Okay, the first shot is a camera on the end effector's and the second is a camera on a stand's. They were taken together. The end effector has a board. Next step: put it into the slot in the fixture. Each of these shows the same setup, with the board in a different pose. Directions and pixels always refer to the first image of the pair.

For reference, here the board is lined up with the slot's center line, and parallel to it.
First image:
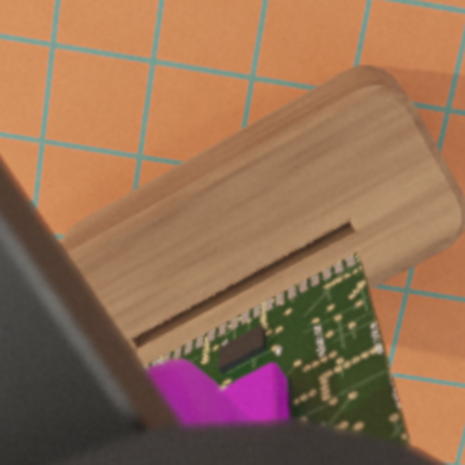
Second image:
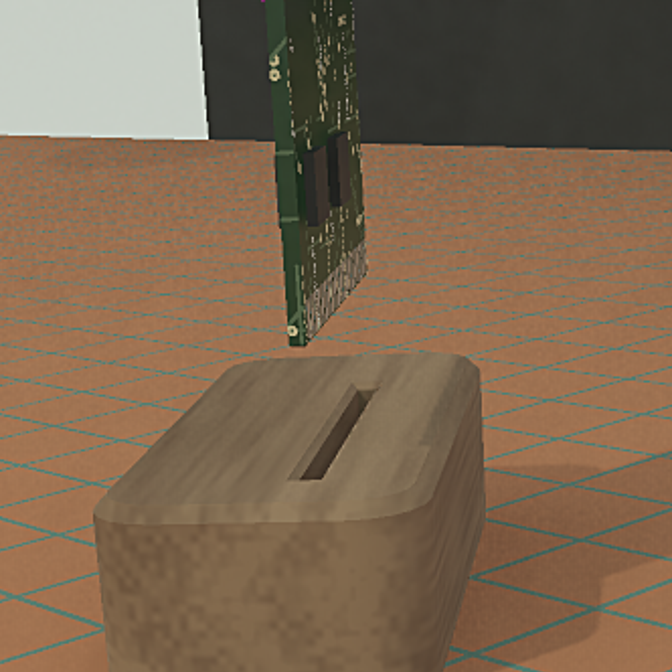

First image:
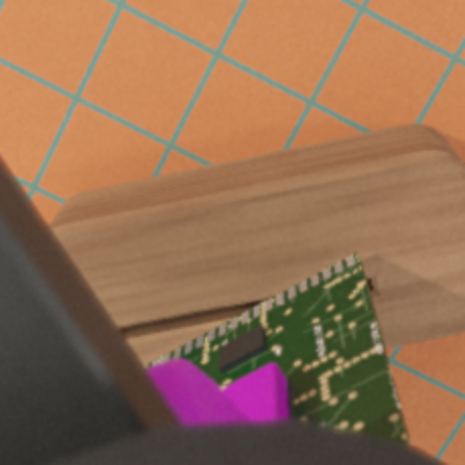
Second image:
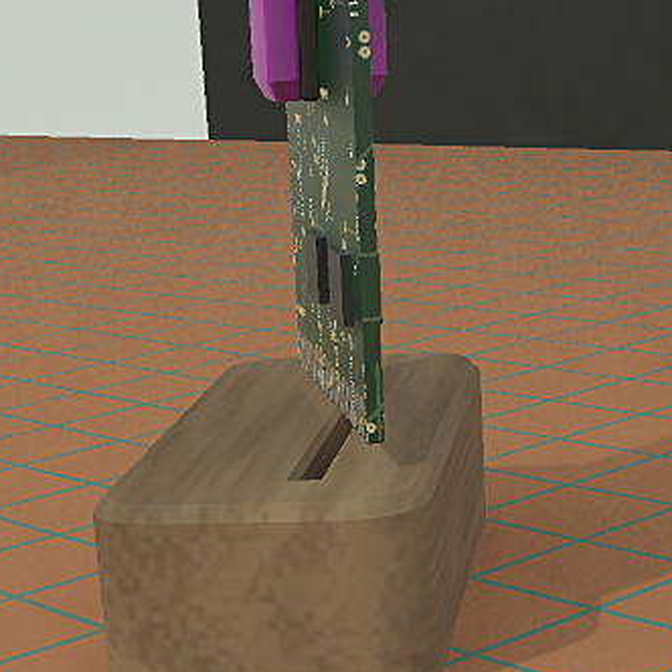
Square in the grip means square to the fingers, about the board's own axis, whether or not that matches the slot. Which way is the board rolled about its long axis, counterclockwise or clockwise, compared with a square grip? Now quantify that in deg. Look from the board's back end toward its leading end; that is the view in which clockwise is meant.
0 deg

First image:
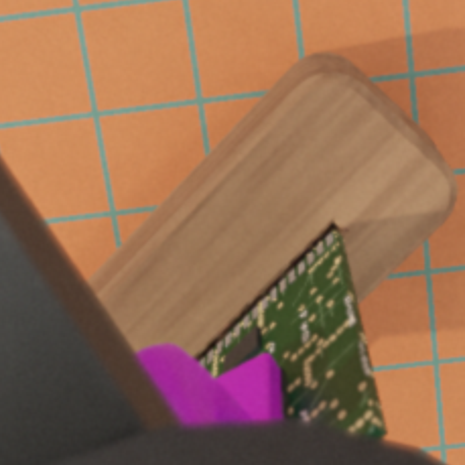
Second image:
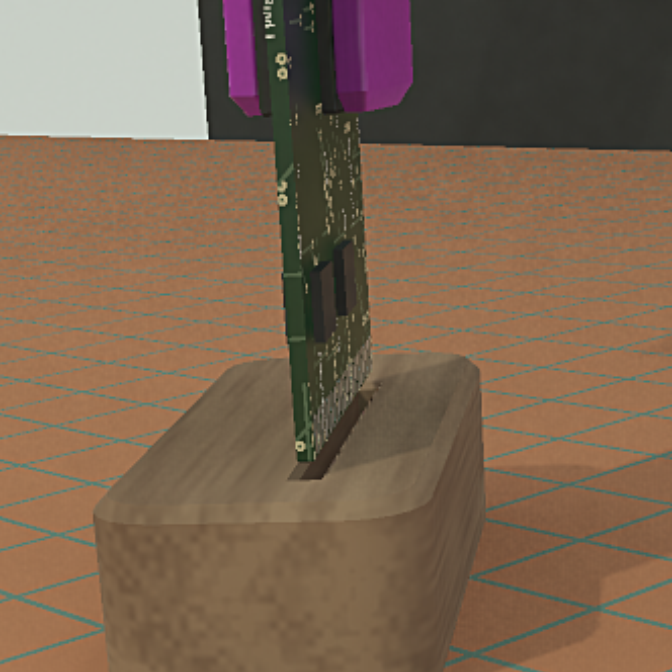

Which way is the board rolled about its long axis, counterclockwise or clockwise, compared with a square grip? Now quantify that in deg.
counterclockwise, 17 deg
